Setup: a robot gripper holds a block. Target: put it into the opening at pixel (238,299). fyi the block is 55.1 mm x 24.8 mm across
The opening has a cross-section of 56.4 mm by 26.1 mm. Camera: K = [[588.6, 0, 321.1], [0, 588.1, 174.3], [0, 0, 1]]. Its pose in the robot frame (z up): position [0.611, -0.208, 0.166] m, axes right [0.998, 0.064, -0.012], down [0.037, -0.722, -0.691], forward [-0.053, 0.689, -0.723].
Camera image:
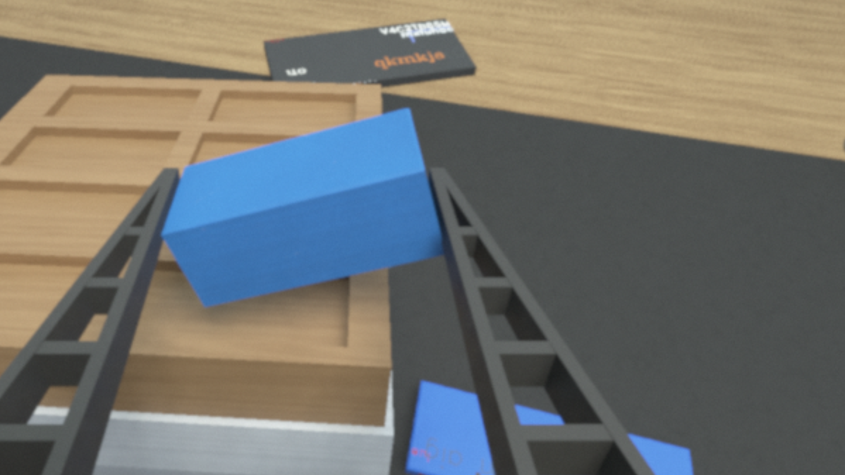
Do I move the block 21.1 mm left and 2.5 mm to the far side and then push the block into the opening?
Not yet. Swing the block's rear end 17 degrees right and 2 degrees to the near side, pivoting on its leading end. Turn it 4 degrees clockwise, as seen from its rear end. Then make that move, and slide it straight in.
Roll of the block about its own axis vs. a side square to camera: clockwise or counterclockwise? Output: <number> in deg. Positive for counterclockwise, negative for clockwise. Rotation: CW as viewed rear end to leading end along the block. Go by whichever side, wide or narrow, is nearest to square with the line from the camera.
-15
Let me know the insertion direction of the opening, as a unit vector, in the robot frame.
[0.00, -0.19, -0.98]
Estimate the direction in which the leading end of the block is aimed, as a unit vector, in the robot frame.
[0.29, -0.17, -0.94]
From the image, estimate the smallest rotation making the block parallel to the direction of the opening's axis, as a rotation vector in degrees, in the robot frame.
[-1, 17, -3]
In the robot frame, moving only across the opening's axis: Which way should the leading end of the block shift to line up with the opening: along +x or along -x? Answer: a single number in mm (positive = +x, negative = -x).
-21.2
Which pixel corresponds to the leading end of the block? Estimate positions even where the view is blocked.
(321, 245)
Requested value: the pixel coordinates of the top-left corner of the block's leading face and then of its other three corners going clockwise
(223, 238), (427, 189), (443, 255), (208, 306)
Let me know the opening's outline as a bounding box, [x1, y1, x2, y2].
[112, 259, 350, 347]
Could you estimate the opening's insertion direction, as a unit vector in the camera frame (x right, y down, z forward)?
[0.00, 0.82, 0.58]
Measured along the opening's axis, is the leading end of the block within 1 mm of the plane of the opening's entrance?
No
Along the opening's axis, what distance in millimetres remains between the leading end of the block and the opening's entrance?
18.9 mm
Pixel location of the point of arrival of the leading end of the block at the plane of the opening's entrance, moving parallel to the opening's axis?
(321, 301)
